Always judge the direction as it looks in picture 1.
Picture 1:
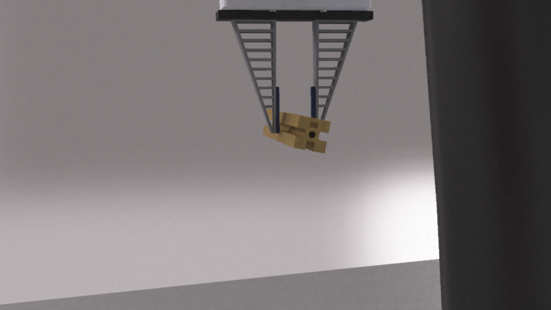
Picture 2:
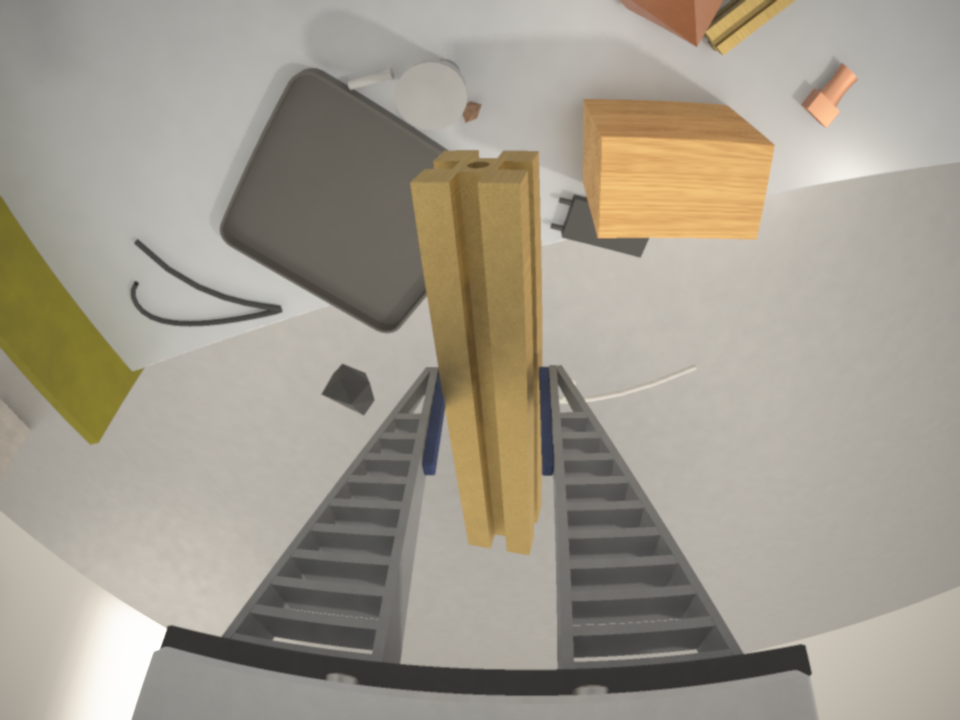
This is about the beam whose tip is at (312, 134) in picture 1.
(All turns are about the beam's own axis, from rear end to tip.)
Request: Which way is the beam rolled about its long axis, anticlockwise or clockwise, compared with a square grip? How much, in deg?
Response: clockwise, 12°
